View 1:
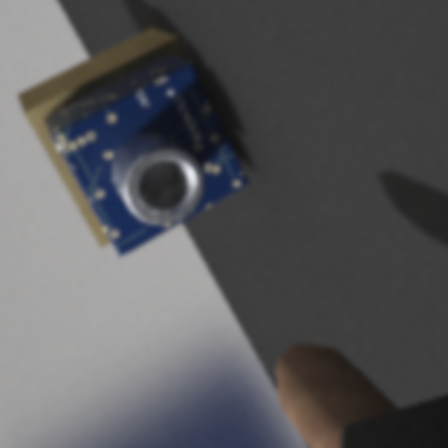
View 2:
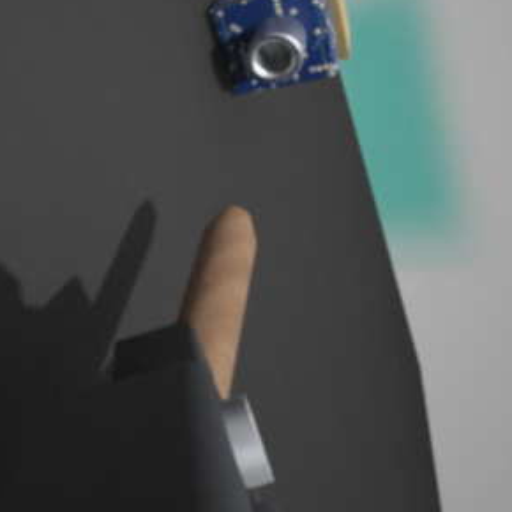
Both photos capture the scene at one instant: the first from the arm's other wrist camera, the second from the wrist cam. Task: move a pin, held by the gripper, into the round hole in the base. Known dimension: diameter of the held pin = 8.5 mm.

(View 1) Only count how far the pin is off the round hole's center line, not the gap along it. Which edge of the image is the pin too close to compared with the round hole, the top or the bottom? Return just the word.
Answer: bottom
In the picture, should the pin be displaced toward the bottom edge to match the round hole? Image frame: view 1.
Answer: No
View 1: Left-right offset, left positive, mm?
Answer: 1 mm
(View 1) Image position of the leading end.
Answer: (298, 365)
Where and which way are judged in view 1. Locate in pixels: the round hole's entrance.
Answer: (165, 186)
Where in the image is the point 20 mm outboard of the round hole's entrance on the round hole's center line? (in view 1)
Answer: (192, 216)
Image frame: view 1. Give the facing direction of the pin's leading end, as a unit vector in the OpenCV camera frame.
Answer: [-0.39, -0.08, 0.92]
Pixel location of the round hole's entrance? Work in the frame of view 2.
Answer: (273, 59)
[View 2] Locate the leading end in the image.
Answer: (234, 217)
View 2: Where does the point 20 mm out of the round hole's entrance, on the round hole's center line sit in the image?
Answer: (264, 90)
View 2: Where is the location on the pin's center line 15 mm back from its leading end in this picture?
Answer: (217, 288)
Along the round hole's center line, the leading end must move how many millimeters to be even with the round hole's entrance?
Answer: 71 mm
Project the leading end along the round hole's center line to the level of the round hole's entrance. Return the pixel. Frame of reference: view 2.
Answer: (278, 53)
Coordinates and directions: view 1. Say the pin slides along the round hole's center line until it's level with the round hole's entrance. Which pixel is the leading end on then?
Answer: (160, 196)
